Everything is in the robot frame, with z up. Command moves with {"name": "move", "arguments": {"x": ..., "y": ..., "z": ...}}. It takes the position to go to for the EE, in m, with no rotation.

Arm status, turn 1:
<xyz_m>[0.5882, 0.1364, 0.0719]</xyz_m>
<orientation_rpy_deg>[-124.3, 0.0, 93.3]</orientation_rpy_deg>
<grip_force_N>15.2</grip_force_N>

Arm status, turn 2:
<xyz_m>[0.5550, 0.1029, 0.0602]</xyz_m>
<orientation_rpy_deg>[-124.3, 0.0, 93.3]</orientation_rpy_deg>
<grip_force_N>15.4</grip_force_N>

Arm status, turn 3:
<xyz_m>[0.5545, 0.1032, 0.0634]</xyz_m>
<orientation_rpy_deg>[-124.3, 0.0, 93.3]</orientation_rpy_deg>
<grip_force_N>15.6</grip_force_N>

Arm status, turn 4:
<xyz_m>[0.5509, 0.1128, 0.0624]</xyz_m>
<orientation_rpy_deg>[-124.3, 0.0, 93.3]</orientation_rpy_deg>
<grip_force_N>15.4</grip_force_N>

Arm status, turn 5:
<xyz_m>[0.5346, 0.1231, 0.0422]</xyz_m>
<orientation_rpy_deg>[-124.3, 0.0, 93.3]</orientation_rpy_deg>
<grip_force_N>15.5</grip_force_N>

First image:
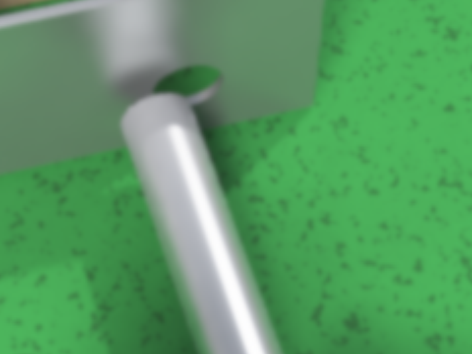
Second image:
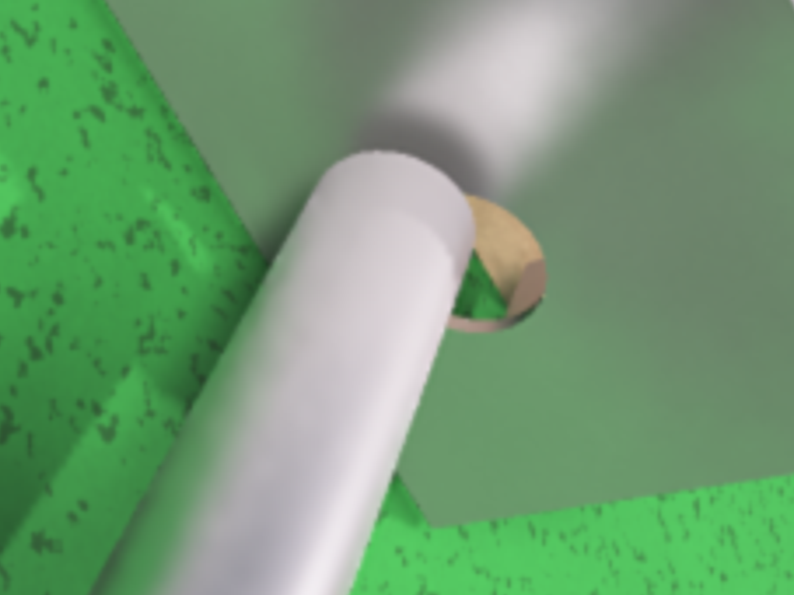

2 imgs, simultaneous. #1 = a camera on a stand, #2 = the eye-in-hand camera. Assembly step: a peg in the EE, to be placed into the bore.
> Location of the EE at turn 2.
[0.5550, 0.1029, 0.0602]

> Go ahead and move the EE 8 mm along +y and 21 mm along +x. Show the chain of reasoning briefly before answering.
Now at [0.5346, 0.1231, 0.0422]
Move by [0.0210, 0.0080, 0.0000]
x: 0.5346 + 0.0210 = 0.5556
y: 0.1231 + 0.0080 = 0.1311
z: 0.0422 + 0.0000 = 0.0422
Answer: {"name": "move", "arguments": {"x": 0.5556, "y": 0.1311, "z": 0.0422}}
